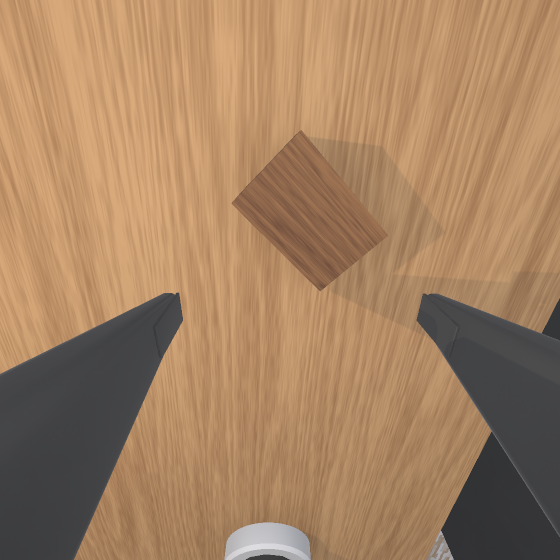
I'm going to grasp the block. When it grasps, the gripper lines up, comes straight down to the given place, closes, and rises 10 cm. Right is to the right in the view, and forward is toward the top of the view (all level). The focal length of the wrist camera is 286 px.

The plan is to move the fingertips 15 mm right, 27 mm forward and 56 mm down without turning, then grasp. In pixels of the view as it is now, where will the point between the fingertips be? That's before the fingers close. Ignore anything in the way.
[323, 210]

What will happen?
It's held firmly, and lifts cleanly.

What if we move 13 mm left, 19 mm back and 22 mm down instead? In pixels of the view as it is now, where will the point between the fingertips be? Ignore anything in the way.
[269, 318]

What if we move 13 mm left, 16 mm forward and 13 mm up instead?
[264, 284]

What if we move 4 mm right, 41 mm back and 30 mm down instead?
[301, 343]

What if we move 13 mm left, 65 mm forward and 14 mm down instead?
[267, 122]

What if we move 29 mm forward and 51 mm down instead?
[294, 209]

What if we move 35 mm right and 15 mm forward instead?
[396, 270]

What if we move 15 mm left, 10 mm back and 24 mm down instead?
[264, 299]

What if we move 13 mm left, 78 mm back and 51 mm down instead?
[271, 371]
